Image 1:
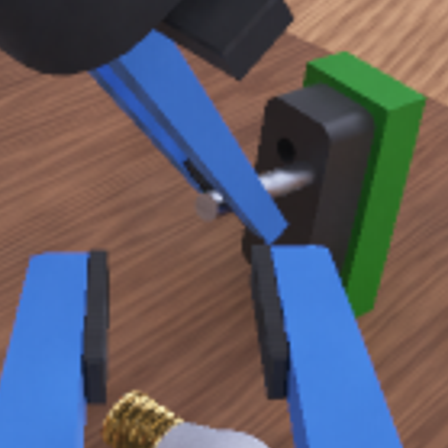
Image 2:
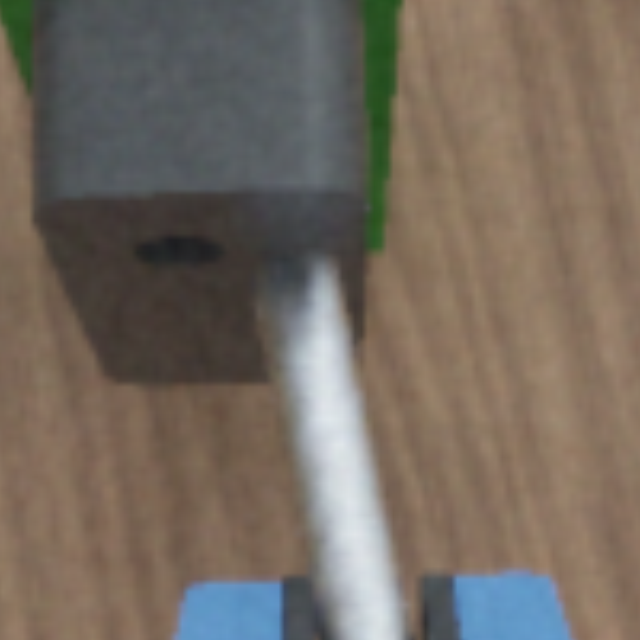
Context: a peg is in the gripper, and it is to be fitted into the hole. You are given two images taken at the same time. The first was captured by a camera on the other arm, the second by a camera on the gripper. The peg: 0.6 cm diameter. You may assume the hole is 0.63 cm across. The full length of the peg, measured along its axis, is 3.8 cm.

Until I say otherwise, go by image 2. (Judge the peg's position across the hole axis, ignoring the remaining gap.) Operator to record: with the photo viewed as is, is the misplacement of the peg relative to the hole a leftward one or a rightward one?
Rightward
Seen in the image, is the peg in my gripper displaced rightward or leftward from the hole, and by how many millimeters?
Rightward, 7.7 mm
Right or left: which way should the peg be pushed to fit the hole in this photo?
It should be pushed to the left.
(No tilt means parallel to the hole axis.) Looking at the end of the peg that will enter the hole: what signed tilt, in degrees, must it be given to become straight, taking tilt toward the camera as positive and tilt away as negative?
10°
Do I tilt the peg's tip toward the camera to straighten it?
Yes.
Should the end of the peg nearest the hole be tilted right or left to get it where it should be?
right
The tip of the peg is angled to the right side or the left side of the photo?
It is angled to the left side.
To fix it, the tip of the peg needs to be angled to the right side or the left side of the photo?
It needs to be angled to the right side.
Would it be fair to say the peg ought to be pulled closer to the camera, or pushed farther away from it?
pulled
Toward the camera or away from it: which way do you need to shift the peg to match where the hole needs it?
Toward
